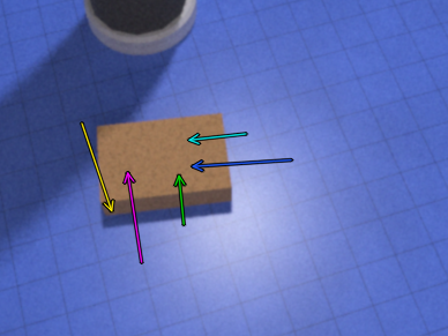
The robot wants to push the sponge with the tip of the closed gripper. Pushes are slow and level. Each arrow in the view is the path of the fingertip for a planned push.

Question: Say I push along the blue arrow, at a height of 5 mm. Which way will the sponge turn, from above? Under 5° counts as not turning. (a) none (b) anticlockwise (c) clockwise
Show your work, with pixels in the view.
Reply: The push goes from (291, 159) to (193, 166).
In the view, it goes mostly left.
The center of mass is at (164, 163). Projected to the push's height, it's at (165, 168).
The push's line passes through the center of mass.
Pushing left, through the center of mass, slides it with almost no turn.
Answer: a
